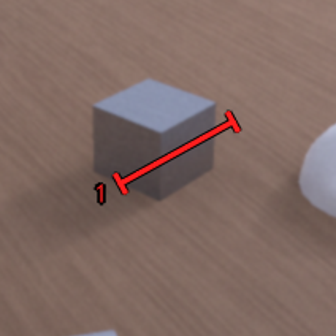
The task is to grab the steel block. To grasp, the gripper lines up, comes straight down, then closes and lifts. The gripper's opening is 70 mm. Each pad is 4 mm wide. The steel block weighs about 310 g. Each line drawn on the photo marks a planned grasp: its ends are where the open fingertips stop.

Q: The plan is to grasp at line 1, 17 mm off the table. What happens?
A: It's held firmly, and lifts cleanly.
